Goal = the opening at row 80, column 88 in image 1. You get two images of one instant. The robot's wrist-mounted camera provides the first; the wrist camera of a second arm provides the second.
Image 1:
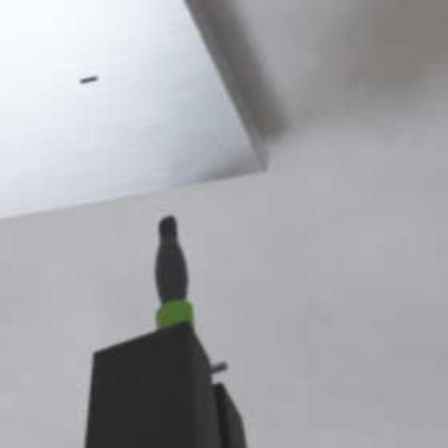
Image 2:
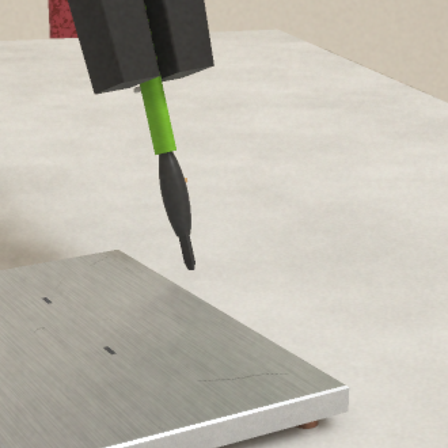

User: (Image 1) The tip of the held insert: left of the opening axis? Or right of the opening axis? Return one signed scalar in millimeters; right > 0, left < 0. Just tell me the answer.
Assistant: 24.6
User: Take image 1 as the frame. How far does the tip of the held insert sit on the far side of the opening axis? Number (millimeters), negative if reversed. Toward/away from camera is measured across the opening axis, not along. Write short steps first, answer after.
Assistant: Image 1: leading end at [167, 217], opening at [88, 80]
Image 2: leading end at [191, 270], opening at [47, 300]
Let g be the gap along the axis, d the offset away from image 1's camera, and s the offset to the right in image 1
s ≈ 24.6 mm
In image 1 it looks 19.6 mm out along the axis: 0.65 g + 0.75 d - 0.09 s = 19.6
In image 2 it looks 5.4 mm out along the axis: 0.94 g - 0.11 d + 0.33 s = 5.4
Solving: g = 0.5 mm, d = 28.7 mm
Final answer: 28.7
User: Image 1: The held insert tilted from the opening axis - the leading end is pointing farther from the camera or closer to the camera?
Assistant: Farther
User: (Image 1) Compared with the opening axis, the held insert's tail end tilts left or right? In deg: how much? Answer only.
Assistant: Right, 10 deg
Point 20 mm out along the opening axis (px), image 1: [57, 147]
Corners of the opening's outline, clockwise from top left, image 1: [78, 79], [96, 75], [99, 80], [81, 84]
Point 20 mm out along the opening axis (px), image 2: [42, 215]
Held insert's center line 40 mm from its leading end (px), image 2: [155, 106]
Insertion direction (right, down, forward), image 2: [0.03, 0.95, 0.30]
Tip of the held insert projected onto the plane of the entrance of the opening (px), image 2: [191, 271]
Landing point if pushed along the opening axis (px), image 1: [167, 215]
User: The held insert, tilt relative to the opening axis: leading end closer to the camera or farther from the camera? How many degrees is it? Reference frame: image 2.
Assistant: Closer, 14 deg
